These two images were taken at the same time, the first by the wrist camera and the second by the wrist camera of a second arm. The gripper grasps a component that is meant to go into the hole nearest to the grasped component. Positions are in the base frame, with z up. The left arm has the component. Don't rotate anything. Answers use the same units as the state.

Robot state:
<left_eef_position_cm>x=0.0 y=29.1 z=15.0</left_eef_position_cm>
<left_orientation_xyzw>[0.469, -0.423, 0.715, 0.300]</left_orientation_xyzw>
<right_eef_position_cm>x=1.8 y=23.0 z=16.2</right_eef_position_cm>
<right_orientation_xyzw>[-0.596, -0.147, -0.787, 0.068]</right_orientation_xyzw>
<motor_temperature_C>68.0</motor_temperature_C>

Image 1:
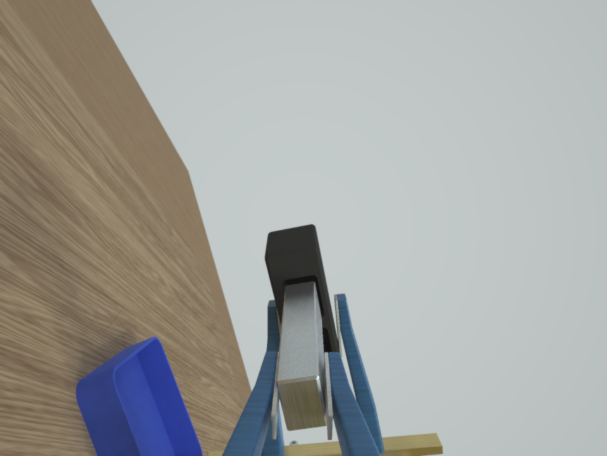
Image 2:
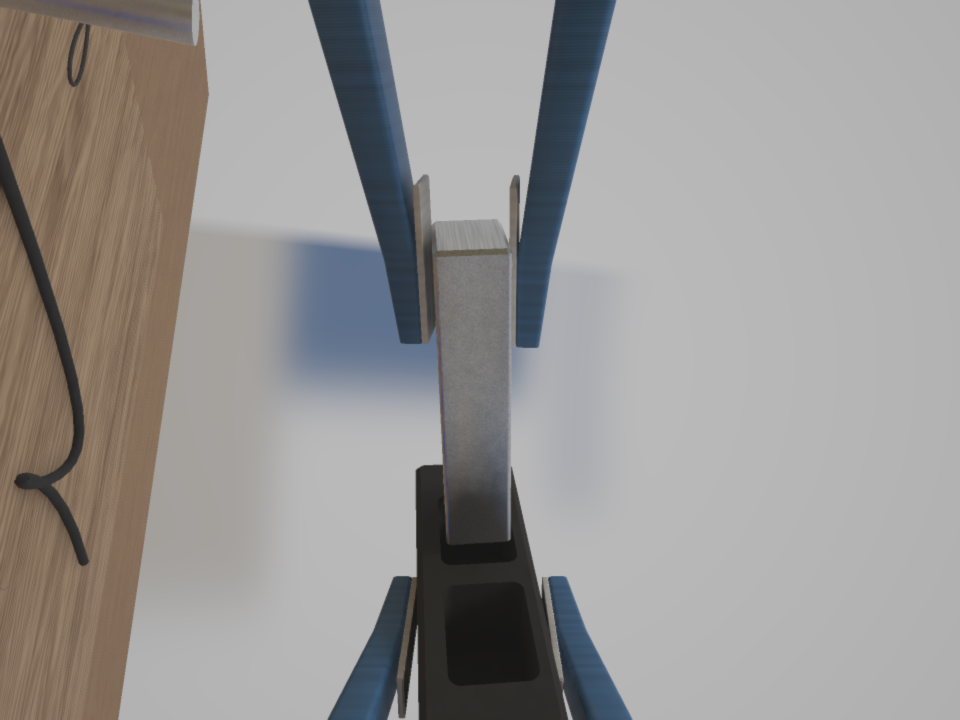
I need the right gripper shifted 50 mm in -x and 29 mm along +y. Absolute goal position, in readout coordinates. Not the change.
x=-3.2 y=25.9 z=16.2
